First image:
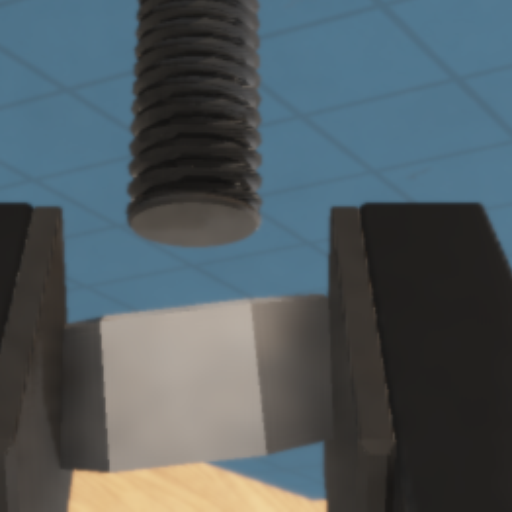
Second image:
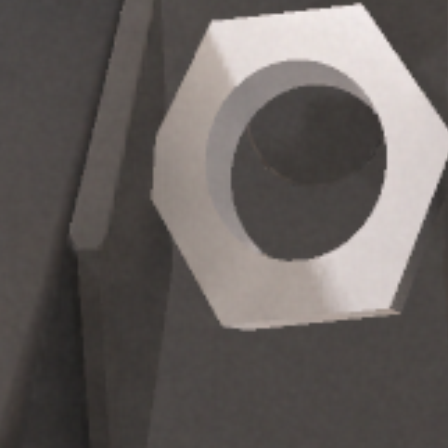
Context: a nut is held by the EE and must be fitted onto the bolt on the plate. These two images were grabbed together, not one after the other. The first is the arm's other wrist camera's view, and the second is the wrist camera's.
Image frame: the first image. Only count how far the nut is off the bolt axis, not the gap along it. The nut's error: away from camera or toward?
Toward the camera.
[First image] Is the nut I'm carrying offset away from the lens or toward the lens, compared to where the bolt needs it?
It's offset toward the lens.
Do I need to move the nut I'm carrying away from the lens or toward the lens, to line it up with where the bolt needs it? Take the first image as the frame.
I need to move it away from the lens.
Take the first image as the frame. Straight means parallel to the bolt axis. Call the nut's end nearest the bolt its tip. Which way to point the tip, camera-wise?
Away from the camera.
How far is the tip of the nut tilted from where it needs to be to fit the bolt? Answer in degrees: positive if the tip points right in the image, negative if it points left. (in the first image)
-7°
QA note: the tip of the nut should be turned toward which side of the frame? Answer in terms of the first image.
Right
